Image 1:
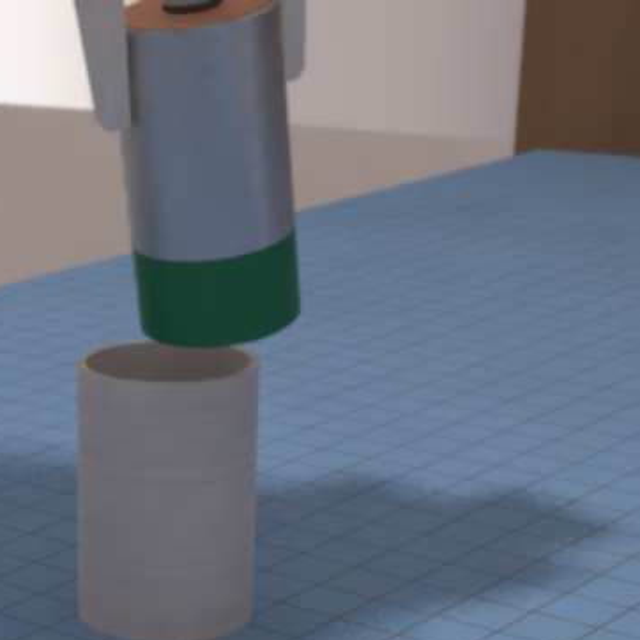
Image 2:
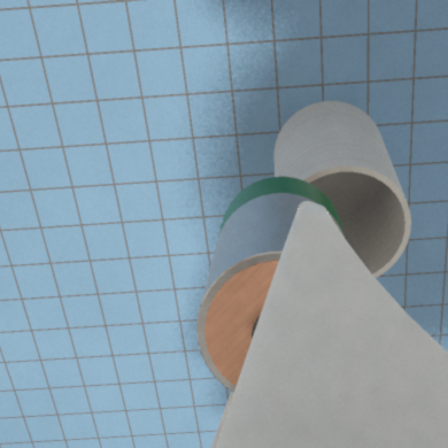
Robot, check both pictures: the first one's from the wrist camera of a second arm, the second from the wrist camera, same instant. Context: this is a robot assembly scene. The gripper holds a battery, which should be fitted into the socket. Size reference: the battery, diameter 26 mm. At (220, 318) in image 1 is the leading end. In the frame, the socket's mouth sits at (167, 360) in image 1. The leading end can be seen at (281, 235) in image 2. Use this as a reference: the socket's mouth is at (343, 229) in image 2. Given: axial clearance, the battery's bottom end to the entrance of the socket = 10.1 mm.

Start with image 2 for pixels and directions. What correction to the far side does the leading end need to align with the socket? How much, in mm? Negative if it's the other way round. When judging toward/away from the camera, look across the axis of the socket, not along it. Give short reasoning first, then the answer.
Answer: Image 2: leading end at (281, 235), socket at (343, 229)
Image 1: leading end at (220, 318), socket at (167, 360)
Let g be the gap along the axis, d the offset away from image 2's camera, and s the offset to the right in image 2
s ≈ -13.9 mm
In image 2 it looks -1.4 mm out along the axis: 0.46 g + 0.88 d + 0.08 s = -1.4
In image 1 it looks 6.8 mm out along the axis: 0.97 g + 0.2 d + 0.14 s = 6.8
Solving: g = 10.2 mm, d = -5.6 mm
=> 5.6
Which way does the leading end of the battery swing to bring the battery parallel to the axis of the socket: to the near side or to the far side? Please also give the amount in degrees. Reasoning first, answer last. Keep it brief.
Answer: If it were straight, the battery would be seen about 27° from end-on
It's seen about 17° from end-on
Its tail end leans 27 - 17 = 10° to the near side, so its leading end points to the far side
=> 10 deg to the near side
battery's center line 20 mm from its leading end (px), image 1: (209, 199)
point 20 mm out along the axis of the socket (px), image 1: (169, 244)
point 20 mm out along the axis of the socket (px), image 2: (352, 273)
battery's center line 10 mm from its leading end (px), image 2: (281, 250)
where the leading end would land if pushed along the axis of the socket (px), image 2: (280, 215)
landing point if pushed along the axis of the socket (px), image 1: (218, 379)
